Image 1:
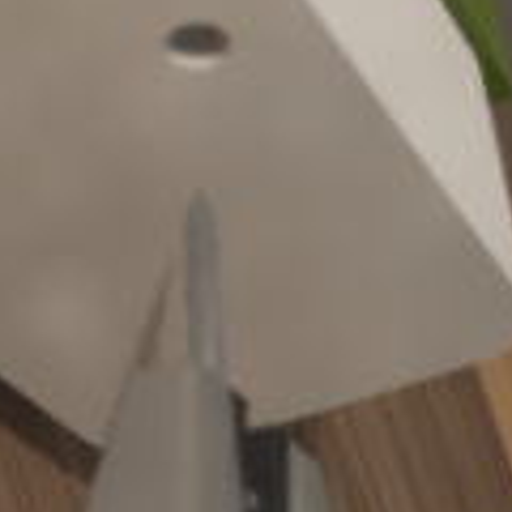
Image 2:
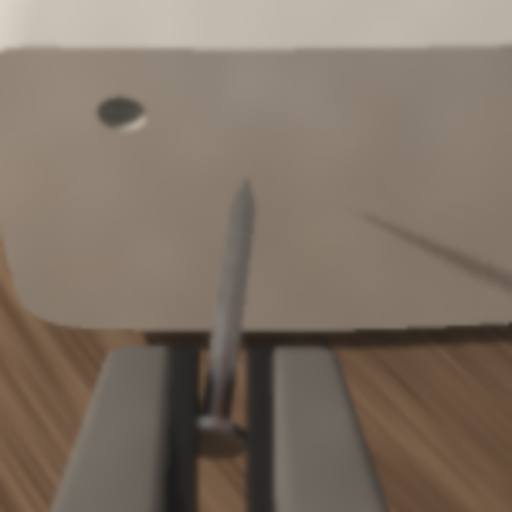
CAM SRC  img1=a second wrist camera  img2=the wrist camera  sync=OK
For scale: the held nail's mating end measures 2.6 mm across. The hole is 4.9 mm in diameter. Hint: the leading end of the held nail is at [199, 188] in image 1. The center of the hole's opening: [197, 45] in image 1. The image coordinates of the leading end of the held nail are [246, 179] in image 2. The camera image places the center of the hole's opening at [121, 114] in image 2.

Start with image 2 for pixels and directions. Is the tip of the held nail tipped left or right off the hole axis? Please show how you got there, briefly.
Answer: Tip at [246, 179]
30 mm back along its center line: [212, 438]
If it were straight, that would be at [247, 447]
The difference has a component of 35.4 px left
At about 12.07 px/mm, that's 35.4 / 12.07 = 2.9 mm
Its rear end leans asin(2.9 / 30) = 6° that way, so its tip points right
Answer: right

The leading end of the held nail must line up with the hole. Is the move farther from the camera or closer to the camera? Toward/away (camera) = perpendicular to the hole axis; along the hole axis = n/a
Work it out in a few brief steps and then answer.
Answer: Image 2: tip at [246, 179], hole at [121, 114]
Image 1: tip at [199, 188], hole at [197, 45]
Let g be the gap along the axis, d the offset away from image 2's camera, and s the offset to the right in image 2
s ≈ 12.6 mm
In image 2 it looks 5.3 mm out along the axis: 0.74 g + 0.67 d - 0.05 s = 5.3
In image 1 it looks -0.4 mm across the axis (right is positive): -0.92 d + 0.39 s = -0.4
Solving: g = 2.8 mm, d = 5.8 mm
Answer: closer

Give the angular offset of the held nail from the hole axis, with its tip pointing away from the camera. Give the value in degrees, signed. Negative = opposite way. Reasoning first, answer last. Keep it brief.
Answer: If it were straight, the held nail would be seen about 51° from end-on
It's seen about 48° from end-on
Its rear end leans 51 - 48 = 3° closer to the camera, so its tip points farther from the camera
Answer: +3

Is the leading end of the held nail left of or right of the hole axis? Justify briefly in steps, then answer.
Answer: Tip at [246, 179], hole at [121, 114]
Gap along the axis ≈ 2.7 mm
Pushed straight in, it lands at [246, 158]
Its miss has a component of 127.1 px right
Scale that way ≈ 10.06 px/mm
Offset = 127.1 / 10.06 = 12.6 mm
Answer: right
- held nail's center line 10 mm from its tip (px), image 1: [203, 284]
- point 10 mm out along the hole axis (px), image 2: [113, 193]
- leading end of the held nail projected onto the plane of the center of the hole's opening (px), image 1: [198, 161]
